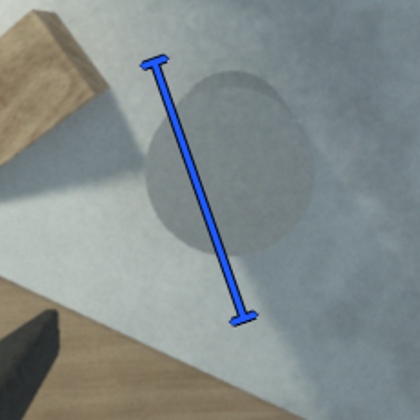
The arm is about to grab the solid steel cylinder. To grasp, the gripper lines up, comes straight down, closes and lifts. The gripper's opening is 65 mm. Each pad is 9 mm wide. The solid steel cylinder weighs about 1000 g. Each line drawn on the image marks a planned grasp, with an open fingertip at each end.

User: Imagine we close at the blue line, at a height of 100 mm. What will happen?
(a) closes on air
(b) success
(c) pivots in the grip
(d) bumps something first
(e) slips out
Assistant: a
